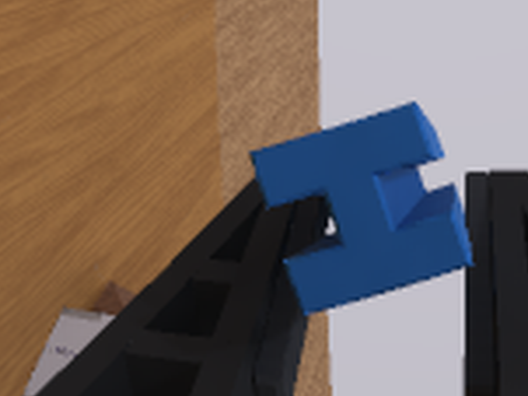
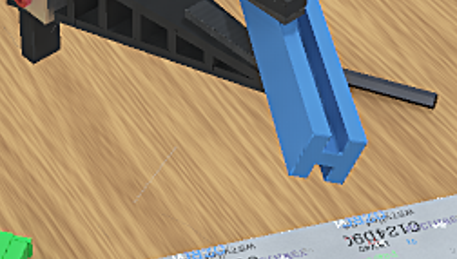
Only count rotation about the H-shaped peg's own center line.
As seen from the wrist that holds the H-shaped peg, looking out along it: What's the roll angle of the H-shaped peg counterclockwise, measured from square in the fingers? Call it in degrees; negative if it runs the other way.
20
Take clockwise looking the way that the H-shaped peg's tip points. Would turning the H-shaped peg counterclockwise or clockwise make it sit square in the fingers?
clockwise
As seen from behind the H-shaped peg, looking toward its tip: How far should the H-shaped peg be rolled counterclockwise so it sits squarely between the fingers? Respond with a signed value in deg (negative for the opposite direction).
-20
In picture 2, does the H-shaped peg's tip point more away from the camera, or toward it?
toward
